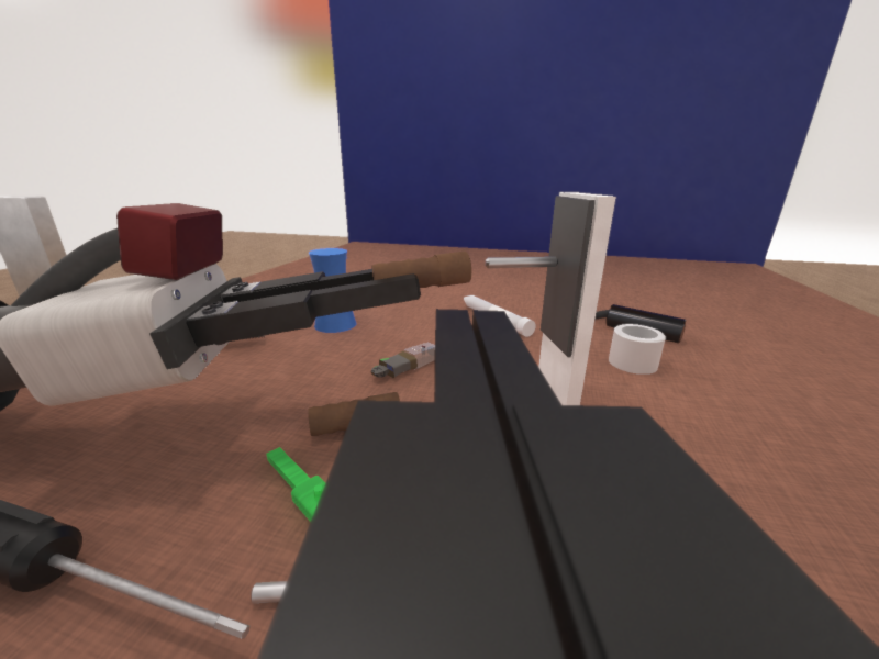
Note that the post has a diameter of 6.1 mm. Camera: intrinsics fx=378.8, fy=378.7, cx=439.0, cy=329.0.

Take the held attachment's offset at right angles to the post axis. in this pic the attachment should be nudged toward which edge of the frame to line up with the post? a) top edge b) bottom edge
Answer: a
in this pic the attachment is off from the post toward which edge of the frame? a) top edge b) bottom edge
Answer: b
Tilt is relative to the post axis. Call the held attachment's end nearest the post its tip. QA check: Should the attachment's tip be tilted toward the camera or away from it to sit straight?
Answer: The tip should be tilted 6° toward the camera.
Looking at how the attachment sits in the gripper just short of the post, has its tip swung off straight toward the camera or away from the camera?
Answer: Its tip has swung 6° away from the camera.
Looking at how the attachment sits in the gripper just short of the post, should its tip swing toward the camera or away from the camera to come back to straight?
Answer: Its tip should swing 6° toward the camera.
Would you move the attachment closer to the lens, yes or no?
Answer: No
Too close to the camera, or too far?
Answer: Too close.
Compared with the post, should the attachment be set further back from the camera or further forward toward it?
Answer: Further back
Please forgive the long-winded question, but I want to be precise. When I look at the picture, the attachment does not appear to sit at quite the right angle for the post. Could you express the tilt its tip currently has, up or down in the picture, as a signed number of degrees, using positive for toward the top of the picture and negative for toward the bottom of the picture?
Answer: +6°
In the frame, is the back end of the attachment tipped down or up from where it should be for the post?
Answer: down
